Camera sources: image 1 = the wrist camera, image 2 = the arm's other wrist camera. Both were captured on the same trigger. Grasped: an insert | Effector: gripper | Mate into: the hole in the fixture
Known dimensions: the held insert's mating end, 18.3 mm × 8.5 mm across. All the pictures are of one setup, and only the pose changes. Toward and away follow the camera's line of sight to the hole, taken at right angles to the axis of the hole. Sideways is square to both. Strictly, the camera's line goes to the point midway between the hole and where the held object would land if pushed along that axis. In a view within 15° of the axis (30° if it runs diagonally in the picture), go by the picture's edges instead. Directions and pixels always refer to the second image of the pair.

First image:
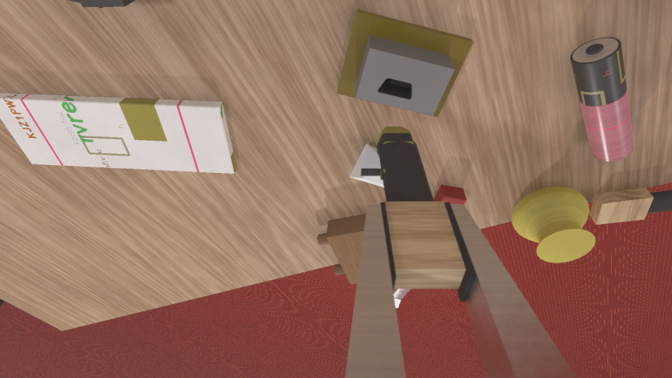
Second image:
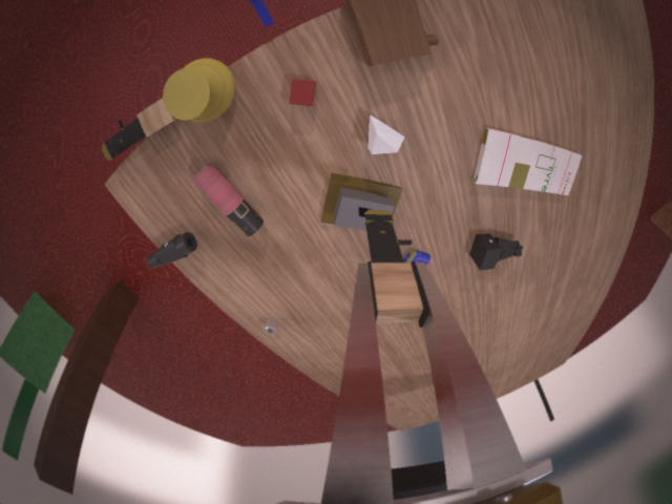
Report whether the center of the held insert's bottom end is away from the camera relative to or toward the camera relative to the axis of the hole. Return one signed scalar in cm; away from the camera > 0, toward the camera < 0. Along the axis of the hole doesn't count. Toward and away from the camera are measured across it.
-1.1
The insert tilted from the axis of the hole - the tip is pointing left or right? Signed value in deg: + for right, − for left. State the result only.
+4
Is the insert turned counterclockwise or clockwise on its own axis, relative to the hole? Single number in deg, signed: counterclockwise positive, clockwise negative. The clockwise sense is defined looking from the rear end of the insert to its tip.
+13
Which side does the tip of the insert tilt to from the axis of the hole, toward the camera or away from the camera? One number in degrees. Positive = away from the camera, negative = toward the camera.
0
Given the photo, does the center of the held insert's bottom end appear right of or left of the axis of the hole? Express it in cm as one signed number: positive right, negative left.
+0.6
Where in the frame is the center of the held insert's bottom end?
(376, 212)

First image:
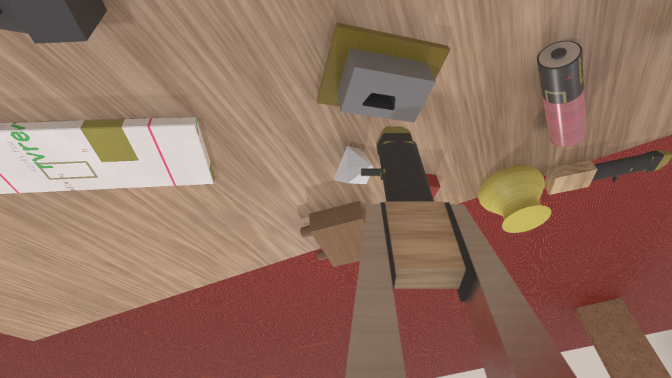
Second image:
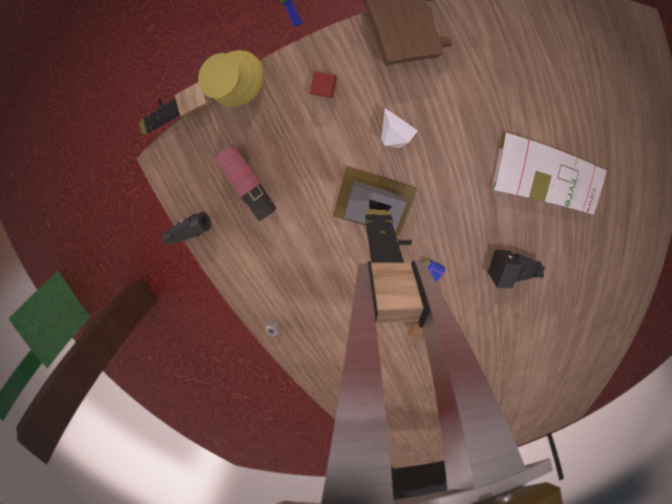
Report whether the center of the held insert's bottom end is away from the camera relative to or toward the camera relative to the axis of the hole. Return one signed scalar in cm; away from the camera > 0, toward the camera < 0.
-0.4
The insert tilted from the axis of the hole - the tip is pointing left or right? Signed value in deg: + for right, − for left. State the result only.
-4
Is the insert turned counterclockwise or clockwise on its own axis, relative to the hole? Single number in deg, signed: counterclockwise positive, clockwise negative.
+14
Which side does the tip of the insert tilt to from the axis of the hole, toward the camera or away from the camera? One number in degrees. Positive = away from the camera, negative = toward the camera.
-11
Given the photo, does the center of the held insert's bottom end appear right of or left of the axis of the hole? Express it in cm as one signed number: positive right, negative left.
-0.3
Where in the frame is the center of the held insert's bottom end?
(376, 212)

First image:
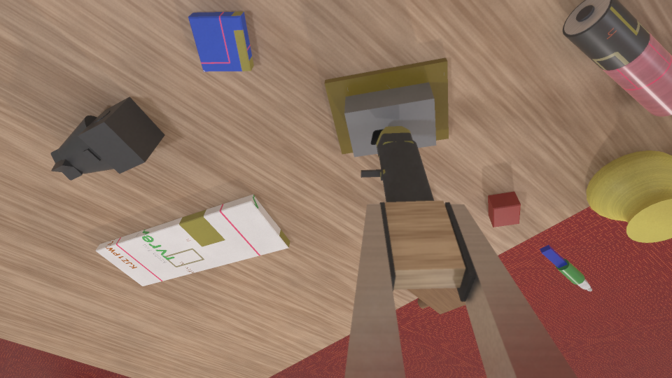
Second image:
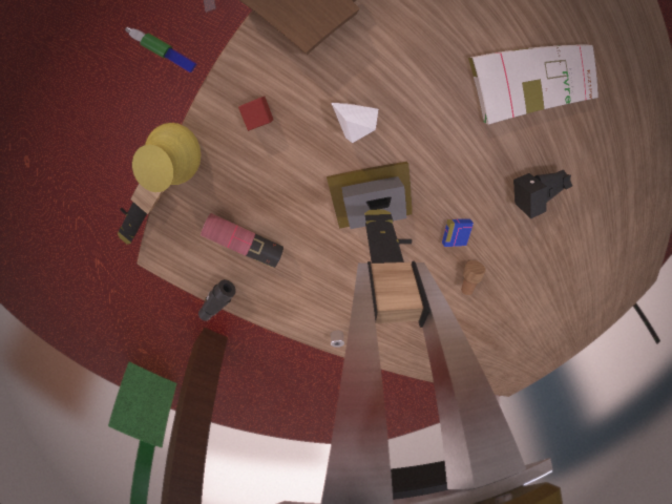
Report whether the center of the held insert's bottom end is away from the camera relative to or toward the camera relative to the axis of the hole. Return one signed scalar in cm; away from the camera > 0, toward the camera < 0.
+0.4
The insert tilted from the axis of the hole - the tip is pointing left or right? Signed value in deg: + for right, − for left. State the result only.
+3
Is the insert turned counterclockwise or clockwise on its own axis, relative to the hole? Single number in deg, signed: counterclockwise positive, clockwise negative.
-9
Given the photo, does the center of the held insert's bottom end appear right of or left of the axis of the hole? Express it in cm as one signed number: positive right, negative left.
-0.4
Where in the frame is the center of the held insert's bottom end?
(376, 212)

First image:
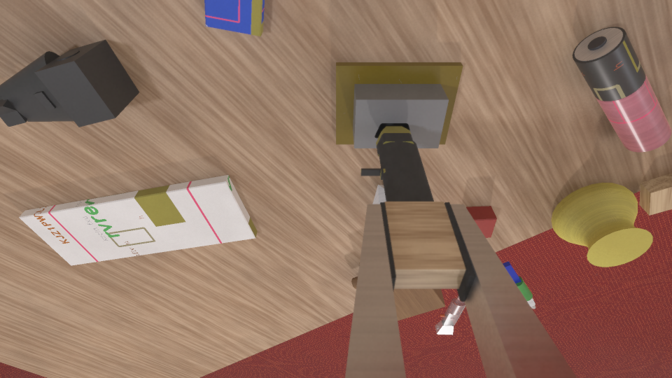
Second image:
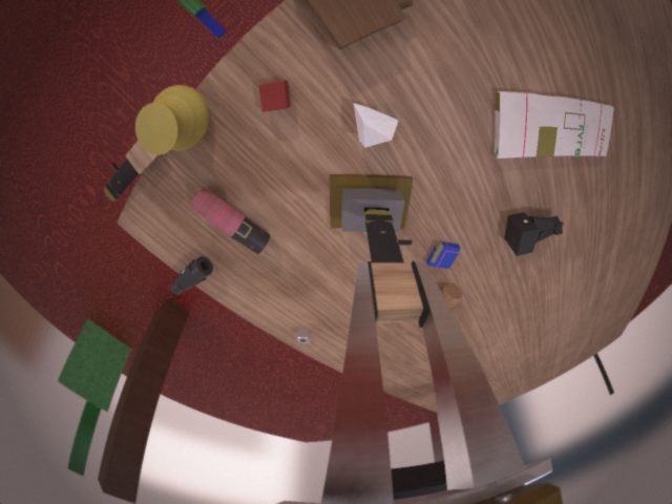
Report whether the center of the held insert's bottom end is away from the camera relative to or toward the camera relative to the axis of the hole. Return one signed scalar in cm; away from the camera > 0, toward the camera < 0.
0.0
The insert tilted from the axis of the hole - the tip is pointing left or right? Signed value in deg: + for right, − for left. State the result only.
0
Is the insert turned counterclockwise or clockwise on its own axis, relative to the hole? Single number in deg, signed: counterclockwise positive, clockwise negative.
0
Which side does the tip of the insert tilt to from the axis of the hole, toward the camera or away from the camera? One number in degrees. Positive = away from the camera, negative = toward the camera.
0
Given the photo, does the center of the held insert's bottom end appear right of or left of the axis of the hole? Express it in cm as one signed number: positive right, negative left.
0.0
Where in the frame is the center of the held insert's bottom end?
(376, 212)
